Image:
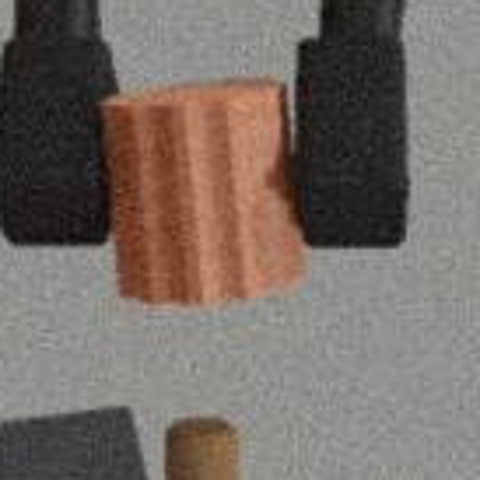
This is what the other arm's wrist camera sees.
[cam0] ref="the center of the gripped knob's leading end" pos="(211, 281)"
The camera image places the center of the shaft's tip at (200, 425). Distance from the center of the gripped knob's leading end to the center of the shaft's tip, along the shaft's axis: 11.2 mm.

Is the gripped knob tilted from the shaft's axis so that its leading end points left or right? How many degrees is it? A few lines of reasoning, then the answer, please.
Leading end at (211, 281)
10 mm back along its center line: (199, 161)
If it were straight, that would be at (211, 161)
The difference has a component of 11.3 px left
At about 11.99 px/mm, that's 11.3 / 11.99 = 0.9 mm
Its back end leans asin(0.9 / 10) = 5° that way, so its leading end points right
=> right, 5 degrees
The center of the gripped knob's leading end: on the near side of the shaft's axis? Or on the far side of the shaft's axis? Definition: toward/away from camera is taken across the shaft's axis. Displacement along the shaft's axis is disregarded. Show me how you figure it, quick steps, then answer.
Leading end at (211, 281), shaft at (200, 425)
Gap along the axis ≈ 11.2 mm
Pushed straight on, it lands at (212, 417)
Its miss has a component of 8.4 px to the far side
Scale that way ≈ 3.77 px/mm
Offset = 8.4 / 3.77 = 2.2 mm
=> far side
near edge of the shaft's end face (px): (200, 435)
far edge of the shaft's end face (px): (200, 416)
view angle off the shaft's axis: 73 degrees
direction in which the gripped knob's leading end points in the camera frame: [0.10, 0.99, -0.02]
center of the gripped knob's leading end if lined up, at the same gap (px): (200, 288)
